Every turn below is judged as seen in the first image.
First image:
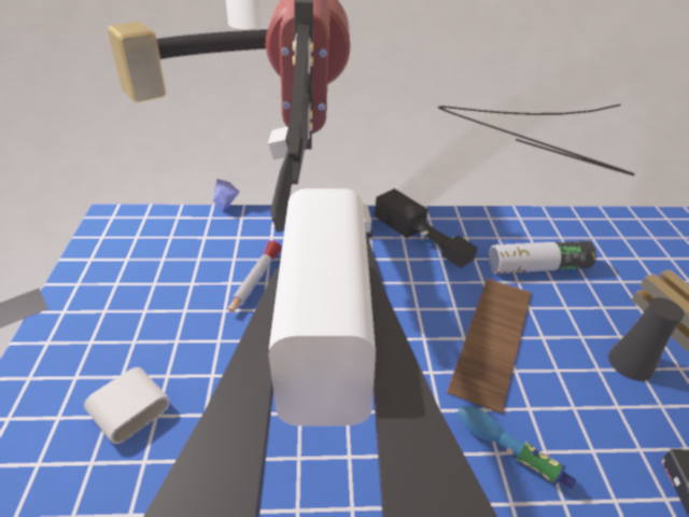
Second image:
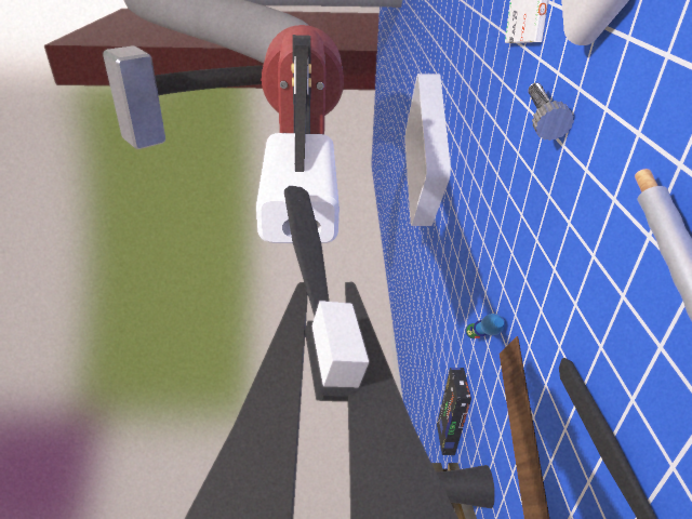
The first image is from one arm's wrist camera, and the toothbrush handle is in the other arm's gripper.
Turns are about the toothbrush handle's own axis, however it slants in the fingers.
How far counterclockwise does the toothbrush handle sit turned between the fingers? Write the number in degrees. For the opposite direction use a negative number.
15
